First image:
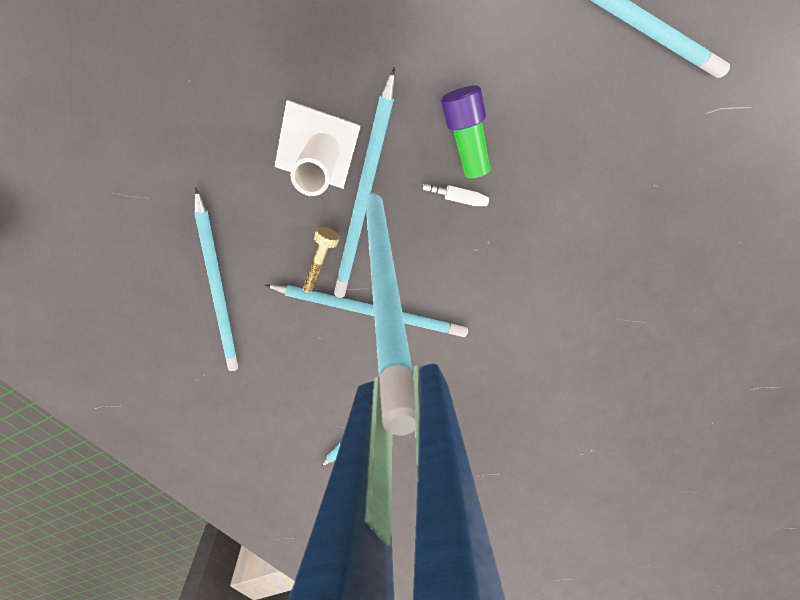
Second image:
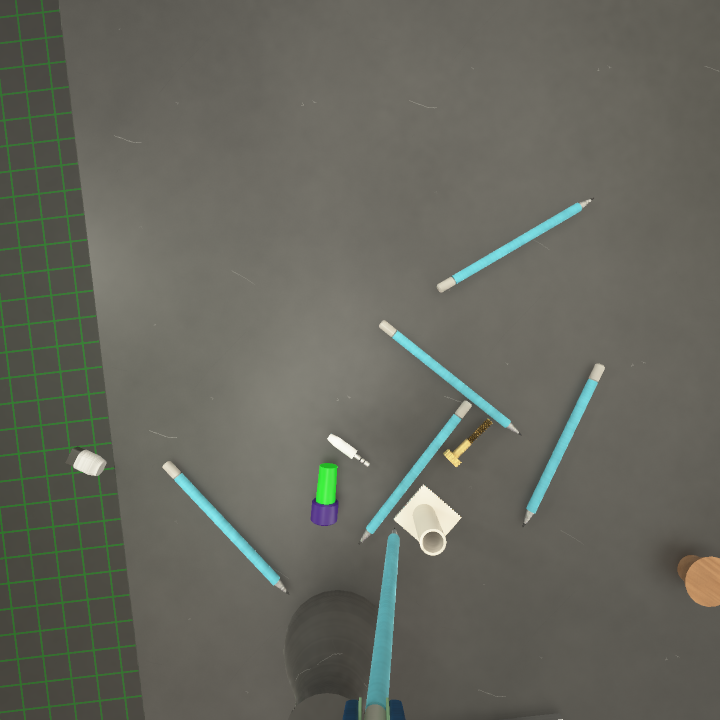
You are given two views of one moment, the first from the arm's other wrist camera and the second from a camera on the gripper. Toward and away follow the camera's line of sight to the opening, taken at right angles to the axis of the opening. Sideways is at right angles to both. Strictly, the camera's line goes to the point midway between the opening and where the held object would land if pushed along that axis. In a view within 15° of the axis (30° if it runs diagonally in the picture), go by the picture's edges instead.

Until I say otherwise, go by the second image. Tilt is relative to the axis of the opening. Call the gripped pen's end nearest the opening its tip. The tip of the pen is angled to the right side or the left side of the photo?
It is angled to the right side.

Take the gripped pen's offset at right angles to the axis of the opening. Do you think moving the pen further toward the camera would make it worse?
Yes

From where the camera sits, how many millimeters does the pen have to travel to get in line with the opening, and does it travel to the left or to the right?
22.2 mm, to the right

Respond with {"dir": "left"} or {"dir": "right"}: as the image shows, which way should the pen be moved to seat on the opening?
{"dir": "right"}

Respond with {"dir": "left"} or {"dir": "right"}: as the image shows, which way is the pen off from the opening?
{"dir": "left"}
